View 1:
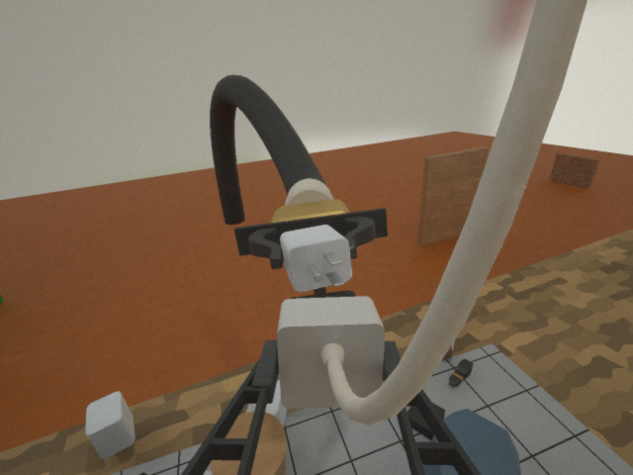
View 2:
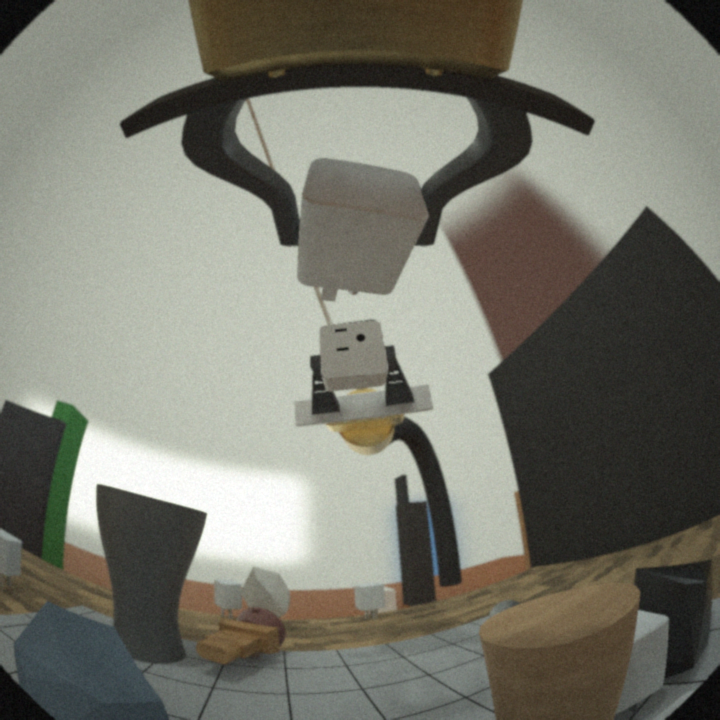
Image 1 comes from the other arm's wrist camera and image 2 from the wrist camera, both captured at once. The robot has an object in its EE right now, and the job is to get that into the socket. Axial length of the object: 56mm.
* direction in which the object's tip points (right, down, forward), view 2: [-0.20, 0.41, 0.89]
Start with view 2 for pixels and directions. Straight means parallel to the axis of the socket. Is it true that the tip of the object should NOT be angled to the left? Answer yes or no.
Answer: yes
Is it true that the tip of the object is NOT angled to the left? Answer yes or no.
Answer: no
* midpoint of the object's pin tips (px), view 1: (329, 276)
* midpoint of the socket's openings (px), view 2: (350, 338)
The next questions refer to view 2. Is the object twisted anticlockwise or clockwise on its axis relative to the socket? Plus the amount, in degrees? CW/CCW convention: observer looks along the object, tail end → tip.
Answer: clockwise, 6 degrees
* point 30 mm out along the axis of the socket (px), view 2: (348, 307)
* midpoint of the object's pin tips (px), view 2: (340, 290)
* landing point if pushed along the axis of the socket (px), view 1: (337, 320)
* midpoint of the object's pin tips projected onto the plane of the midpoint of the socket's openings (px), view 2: (344, 338)
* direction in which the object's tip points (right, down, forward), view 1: [0.23, 0.24, -0.94]
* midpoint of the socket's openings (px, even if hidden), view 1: (328, 321)
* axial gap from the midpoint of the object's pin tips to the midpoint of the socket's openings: 44 mm
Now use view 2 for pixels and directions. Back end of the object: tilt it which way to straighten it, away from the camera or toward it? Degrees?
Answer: Away from the camera, 2°
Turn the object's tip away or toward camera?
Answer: toward
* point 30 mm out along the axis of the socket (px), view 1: (324, 288)
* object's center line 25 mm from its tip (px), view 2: (349, 251)
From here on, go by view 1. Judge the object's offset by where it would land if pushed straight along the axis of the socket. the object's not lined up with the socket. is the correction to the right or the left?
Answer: to the left
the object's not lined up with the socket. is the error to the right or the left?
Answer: to the right
